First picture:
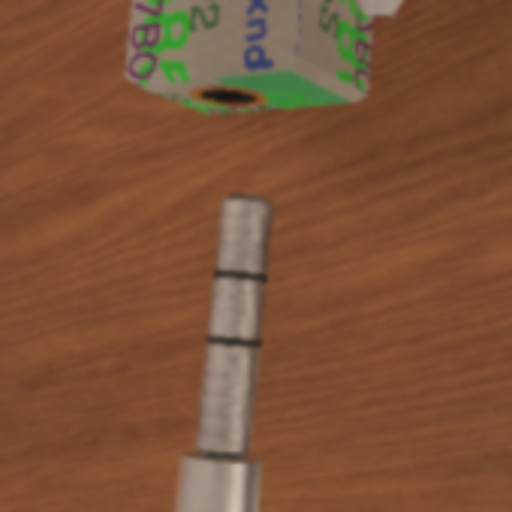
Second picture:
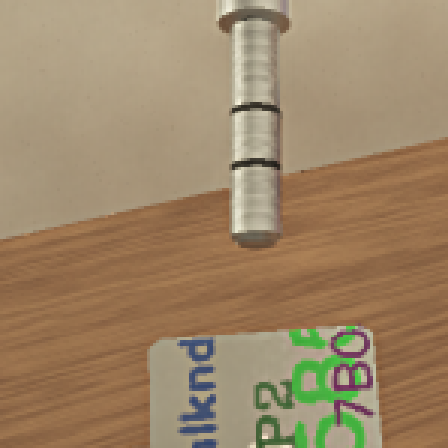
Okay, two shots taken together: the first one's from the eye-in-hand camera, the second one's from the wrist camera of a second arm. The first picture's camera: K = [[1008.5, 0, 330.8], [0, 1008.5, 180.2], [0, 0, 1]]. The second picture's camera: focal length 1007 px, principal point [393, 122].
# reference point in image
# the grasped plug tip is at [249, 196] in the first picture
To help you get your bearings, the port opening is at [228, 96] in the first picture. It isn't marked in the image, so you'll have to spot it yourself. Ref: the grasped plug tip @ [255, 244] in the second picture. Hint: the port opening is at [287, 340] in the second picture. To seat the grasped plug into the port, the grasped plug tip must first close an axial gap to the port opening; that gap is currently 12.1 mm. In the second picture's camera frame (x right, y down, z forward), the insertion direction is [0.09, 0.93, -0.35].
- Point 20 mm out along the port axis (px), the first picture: [215, 262]
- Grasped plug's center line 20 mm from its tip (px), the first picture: [231, 367]
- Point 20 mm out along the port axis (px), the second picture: [278, 177]
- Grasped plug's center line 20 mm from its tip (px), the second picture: [255, 93]
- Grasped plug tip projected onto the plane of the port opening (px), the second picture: [260, 344]
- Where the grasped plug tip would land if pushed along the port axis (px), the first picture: [256, 97]
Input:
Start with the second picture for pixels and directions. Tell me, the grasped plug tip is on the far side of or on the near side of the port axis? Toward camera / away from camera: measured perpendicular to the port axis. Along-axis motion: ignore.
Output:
Far side
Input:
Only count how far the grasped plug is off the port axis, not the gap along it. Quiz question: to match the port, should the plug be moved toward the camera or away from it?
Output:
Toward it
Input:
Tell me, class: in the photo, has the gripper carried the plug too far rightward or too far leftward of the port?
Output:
It has carried it too far leftward.
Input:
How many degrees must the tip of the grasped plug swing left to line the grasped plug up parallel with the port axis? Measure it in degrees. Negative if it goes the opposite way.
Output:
-2
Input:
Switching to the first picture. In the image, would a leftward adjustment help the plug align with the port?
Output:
Yes
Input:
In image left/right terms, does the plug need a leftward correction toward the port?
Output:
Yes
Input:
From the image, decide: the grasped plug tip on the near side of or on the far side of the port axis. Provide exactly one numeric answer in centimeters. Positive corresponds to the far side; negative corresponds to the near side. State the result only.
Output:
-0.07
